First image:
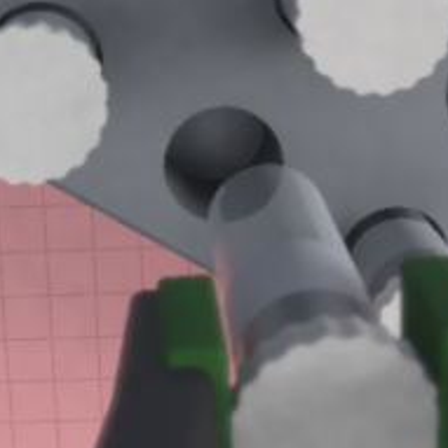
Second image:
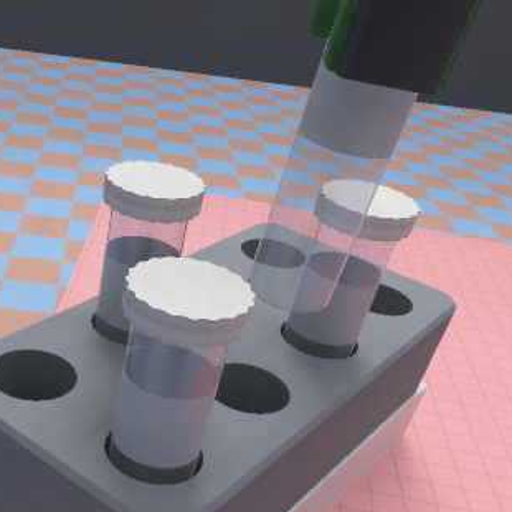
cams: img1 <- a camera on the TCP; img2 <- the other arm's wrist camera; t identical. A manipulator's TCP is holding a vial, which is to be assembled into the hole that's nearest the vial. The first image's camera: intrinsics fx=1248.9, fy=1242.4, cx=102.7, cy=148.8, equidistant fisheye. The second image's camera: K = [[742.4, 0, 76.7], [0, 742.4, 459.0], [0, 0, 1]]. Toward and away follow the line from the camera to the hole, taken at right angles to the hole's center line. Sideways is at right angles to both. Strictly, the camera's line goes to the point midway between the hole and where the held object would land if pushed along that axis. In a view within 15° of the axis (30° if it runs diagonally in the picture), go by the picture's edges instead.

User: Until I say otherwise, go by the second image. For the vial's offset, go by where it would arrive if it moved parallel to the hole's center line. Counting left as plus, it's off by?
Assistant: -2.1 mm
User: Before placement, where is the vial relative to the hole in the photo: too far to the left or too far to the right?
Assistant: It's too far to the right.
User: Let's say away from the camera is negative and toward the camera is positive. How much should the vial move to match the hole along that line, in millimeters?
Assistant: +4.9 mm
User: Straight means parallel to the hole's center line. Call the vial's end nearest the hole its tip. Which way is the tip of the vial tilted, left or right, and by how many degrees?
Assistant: Left, 3 degrees
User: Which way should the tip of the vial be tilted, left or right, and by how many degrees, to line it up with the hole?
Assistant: Right, 3 degrees
